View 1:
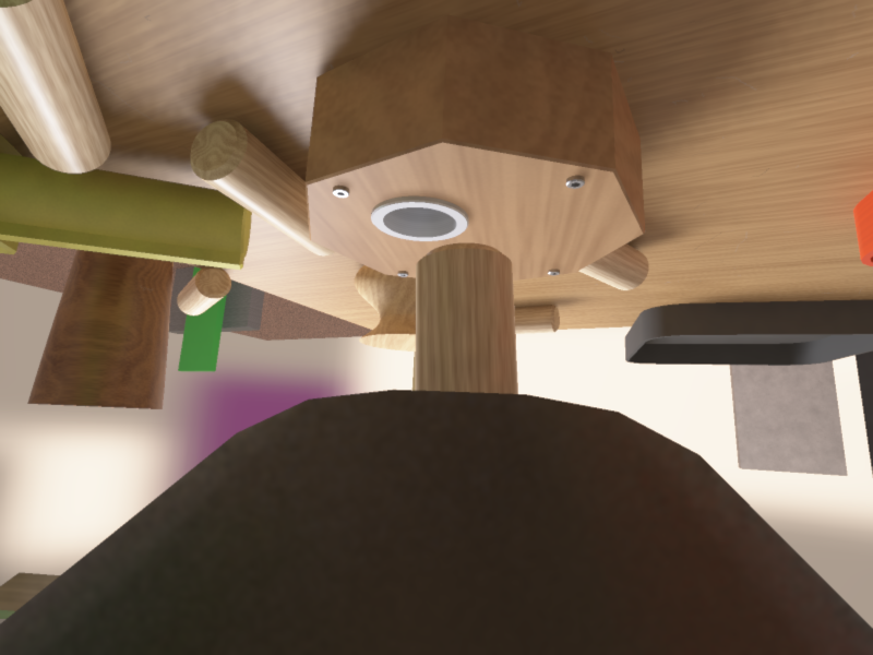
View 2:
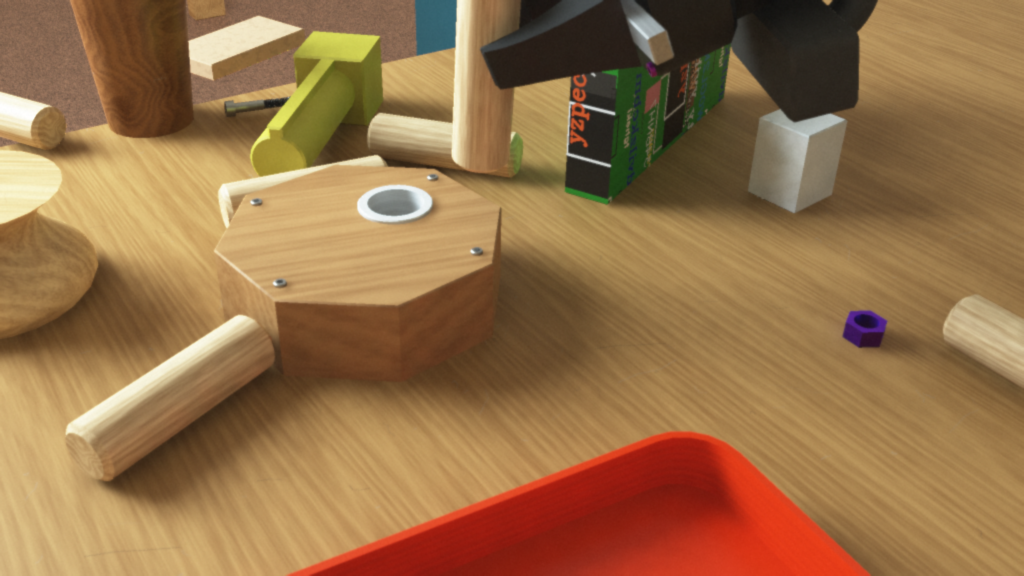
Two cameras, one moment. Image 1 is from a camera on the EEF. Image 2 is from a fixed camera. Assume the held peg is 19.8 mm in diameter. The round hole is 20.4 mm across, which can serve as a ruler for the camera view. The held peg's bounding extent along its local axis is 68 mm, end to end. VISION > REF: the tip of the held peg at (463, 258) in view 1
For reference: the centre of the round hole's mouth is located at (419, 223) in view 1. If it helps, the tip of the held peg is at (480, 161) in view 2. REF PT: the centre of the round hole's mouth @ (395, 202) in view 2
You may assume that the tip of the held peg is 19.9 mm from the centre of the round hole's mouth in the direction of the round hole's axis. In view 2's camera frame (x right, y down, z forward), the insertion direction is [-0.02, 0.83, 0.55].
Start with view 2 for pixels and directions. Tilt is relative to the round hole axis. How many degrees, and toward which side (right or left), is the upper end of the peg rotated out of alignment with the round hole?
2° to the right
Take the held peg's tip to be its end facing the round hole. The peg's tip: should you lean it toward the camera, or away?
toward
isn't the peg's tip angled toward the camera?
no
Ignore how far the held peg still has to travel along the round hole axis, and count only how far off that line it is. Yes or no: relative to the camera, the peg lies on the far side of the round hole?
No
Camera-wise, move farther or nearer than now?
Farther
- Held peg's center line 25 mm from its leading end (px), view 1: (466, 378)
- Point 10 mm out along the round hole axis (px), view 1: (418, 257)
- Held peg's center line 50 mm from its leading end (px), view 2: (487, 22)
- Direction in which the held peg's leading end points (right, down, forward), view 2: [-0.06, 0.81, 0.59]
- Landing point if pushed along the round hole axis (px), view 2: (480, 212)
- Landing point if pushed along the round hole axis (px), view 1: (466, 170)
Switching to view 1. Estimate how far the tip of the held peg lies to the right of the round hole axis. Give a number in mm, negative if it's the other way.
10.7
